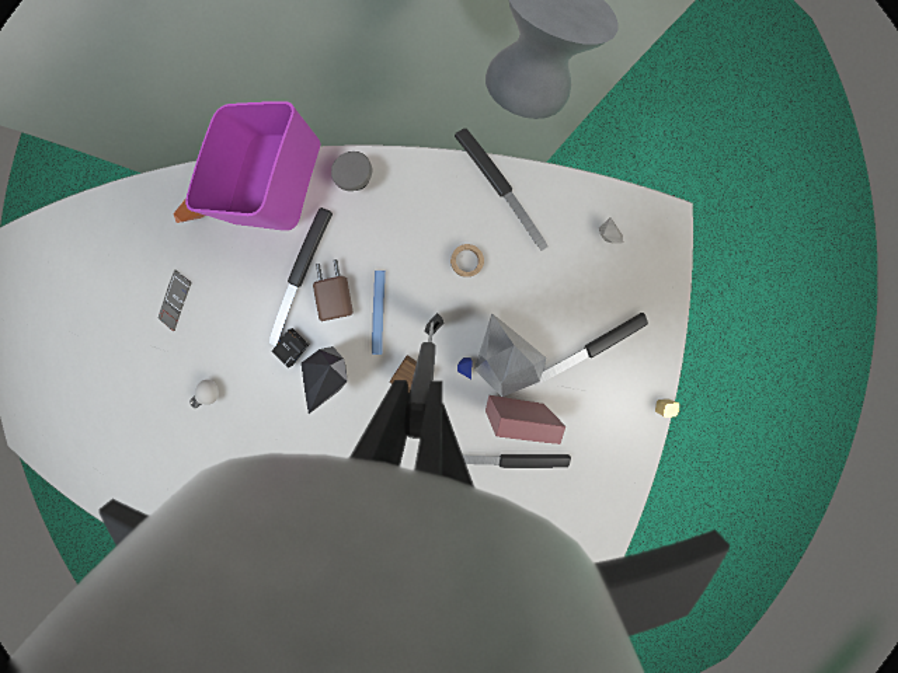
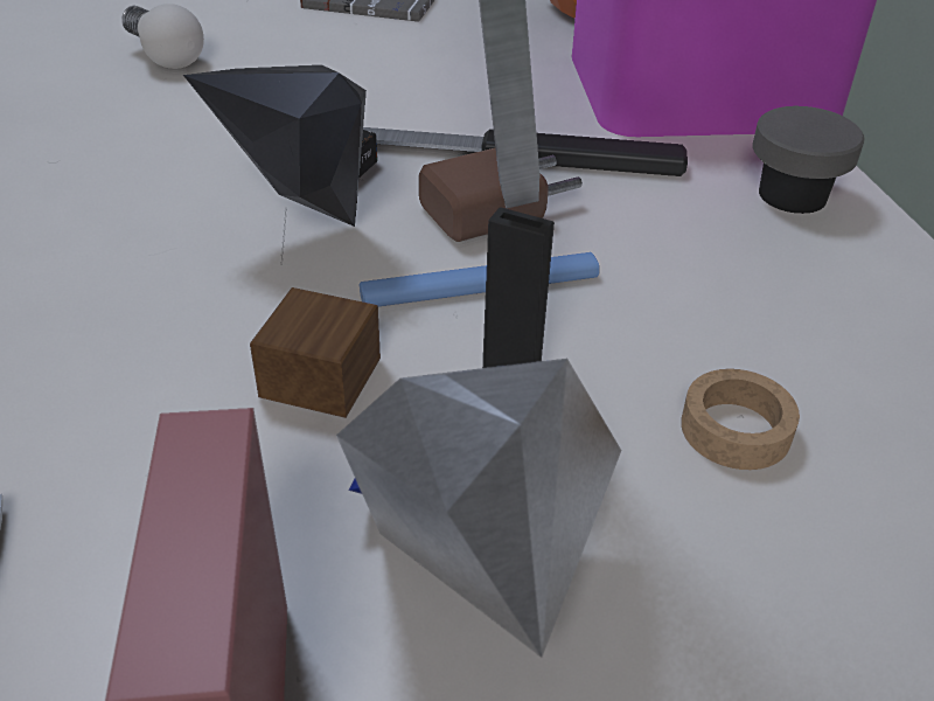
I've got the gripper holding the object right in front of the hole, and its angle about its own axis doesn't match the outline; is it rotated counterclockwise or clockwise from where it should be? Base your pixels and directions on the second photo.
It's rotated 38° counterclockwise from where it should be.
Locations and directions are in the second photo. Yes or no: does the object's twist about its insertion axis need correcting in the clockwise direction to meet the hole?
Yes
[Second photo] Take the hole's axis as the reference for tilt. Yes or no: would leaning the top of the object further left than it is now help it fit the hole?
no
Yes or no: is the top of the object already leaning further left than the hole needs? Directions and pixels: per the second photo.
yes
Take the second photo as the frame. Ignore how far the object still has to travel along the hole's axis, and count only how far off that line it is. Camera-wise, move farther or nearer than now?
Nearer
